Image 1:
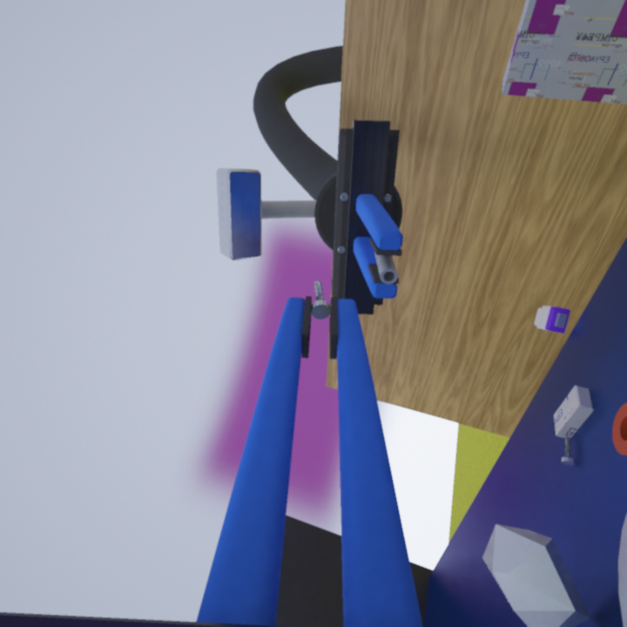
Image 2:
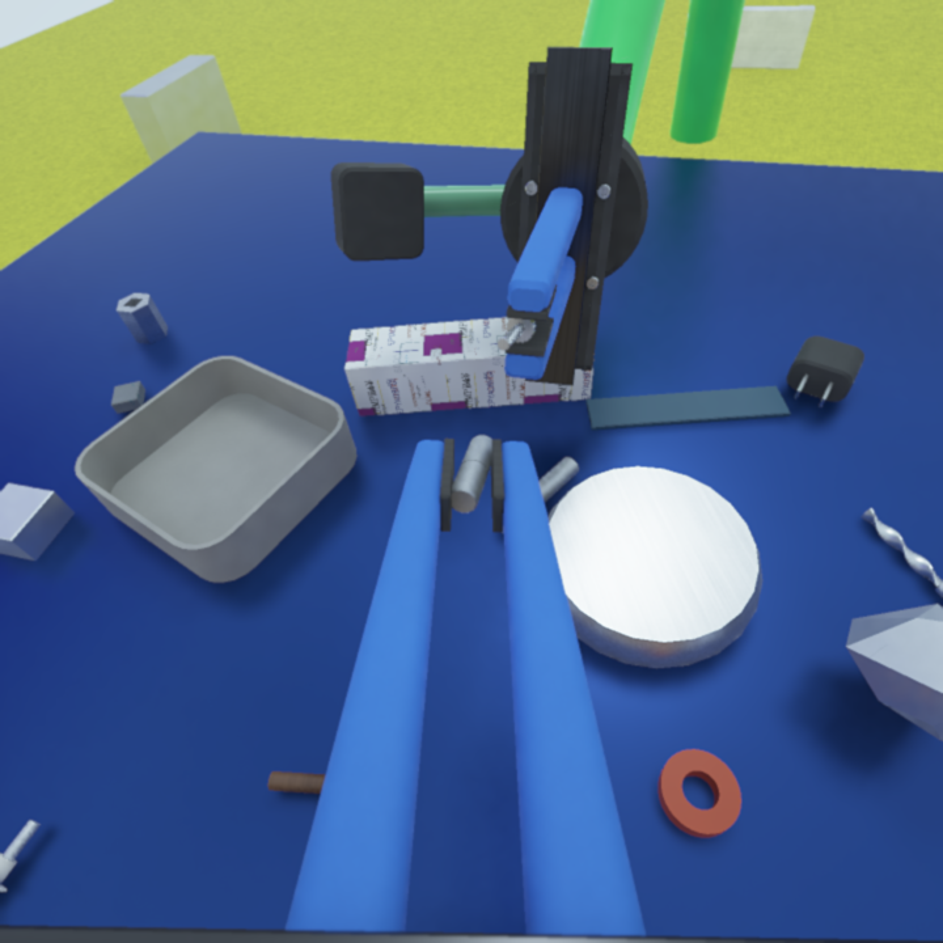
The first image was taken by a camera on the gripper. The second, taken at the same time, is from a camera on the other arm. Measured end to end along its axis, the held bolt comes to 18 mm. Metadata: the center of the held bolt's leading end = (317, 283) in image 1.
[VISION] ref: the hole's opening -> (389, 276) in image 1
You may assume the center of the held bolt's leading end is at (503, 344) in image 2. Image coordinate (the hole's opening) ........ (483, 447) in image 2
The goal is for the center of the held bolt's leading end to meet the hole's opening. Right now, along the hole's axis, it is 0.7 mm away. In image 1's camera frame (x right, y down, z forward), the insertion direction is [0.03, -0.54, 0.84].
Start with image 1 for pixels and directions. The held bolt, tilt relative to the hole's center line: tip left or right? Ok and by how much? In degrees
Left, 4°
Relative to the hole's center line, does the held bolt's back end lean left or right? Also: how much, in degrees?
Right, 4°
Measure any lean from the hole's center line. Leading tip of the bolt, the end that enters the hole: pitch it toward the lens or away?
Away
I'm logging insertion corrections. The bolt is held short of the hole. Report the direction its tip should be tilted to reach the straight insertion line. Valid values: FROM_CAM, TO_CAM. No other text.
FROM_CAM
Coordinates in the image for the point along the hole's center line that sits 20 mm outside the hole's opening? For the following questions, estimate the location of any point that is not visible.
(396, 303)
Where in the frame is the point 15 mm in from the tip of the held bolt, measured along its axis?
(320, 307)
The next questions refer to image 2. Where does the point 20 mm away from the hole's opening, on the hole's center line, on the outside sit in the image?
(497, 411)
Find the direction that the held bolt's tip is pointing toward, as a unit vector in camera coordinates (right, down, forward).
[-0.32, 0.44, -0.84]
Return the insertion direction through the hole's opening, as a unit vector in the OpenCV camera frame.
[-0.21, 0.54, -0.81]
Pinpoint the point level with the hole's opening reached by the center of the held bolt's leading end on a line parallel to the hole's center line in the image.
(502, 345)
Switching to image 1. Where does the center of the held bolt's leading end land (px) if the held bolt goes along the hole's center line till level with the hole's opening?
(317, 282)
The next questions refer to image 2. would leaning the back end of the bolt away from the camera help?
no
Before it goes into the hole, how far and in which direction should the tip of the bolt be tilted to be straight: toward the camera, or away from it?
3° away from the camera
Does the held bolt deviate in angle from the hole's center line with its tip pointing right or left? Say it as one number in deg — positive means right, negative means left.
-8
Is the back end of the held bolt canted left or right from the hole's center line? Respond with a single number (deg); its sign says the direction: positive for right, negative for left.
8
